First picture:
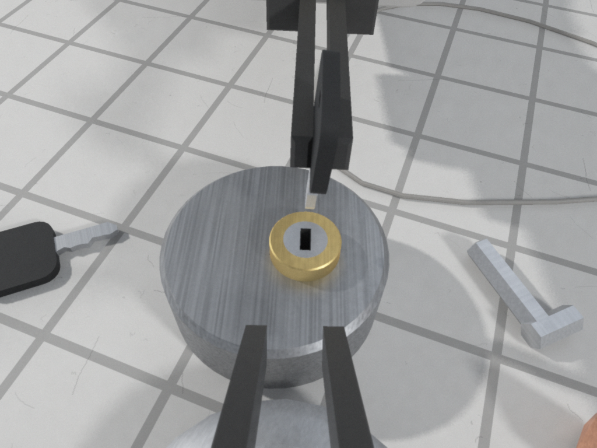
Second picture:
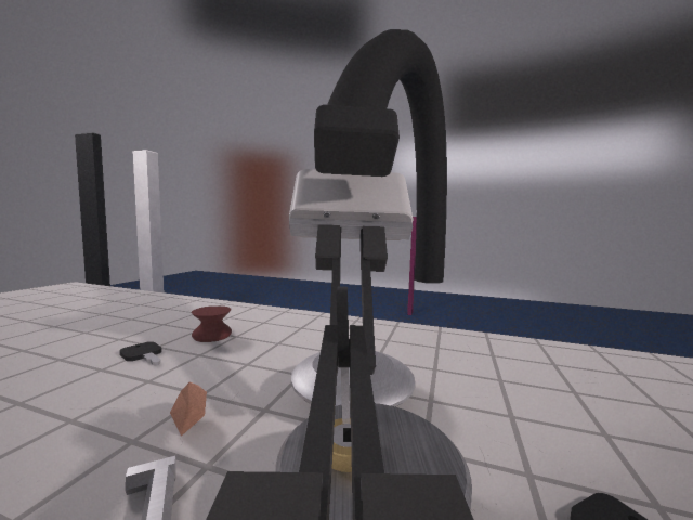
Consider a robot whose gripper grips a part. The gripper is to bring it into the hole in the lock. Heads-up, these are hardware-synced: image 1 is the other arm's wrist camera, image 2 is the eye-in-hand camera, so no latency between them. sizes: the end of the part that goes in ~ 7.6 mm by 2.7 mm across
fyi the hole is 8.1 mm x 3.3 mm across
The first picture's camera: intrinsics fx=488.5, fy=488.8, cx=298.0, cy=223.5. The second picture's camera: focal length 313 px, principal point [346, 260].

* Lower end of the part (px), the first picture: [309, 205]
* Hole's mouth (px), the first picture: [305, 239]
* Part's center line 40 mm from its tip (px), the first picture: [325, 112]
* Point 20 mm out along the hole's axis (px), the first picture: [308, 196]
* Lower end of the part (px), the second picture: [346, 422]
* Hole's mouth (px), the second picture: [347, 434]
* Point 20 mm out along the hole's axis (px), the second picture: [348, 386]
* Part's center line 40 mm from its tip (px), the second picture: [343, 313]
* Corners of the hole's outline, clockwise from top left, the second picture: [343, 427], [351, 428], [352, 442], [343, 441]
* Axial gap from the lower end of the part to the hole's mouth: 9 mm
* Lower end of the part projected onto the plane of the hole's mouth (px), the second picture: [345, 445]
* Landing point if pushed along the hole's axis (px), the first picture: [308, 224]

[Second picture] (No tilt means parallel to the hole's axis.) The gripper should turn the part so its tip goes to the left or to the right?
So the tip goes to the left.

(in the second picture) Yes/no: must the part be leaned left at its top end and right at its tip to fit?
no

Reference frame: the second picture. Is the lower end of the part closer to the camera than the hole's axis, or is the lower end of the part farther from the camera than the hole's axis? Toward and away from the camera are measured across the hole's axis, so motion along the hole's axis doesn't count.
Closer

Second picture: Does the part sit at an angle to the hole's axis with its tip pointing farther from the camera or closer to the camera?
Closer

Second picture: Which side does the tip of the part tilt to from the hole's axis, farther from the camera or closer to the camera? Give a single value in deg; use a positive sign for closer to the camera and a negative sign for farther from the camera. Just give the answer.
7

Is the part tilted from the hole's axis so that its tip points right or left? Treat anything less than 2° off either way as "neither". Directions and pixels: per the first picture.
Left

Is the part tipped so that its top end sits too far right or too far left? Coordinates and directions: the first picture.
right
